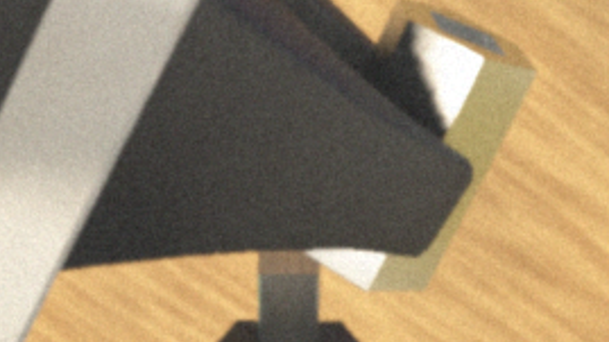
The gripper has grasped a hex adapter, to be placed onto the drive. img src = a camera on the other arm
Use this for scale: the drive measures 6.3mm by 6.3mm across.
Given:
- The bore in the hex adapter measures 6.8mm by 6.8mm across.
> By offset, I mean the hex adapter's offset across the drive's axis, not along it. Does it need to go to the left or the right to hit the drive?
left
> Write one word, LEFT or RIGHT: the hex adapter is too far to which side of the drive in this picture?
RIGHT
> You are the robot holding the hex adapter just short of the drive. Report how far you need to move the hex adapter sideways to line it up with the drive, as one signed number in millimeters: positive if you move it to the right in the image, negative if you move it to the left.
-7.1 mm
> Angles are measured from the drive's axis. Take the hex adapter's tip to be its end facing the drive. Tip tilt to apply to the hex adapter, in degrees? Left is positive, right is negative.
-22.2°
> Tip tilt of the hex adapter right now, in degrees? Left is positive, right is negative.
+22.2°
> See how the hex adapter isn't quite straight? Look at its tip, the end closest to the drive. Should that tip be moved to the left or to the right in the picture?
Right
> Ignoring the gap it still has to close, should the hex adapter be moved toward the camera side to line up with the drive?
No
